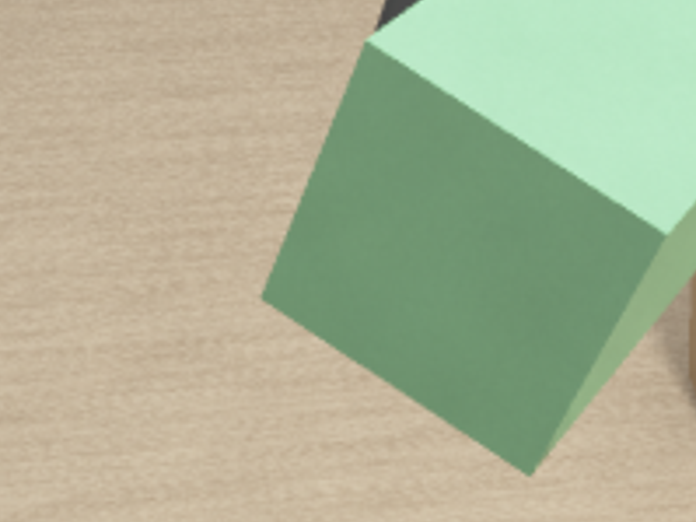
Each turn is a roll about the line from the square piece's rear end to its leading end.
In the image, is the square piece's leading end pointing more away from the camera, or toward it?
Toward
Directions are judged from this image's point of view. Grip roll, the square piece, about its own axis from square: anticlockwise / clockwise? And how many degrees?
28° clockwise
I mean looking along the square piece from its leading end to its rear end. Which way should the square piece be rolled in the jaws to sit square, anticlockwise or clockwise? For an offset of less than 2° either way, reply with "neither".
Anticlockwise
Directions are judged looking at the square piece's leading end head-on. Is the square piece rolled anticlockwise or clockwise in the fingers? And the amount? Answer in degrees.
28° clockwise
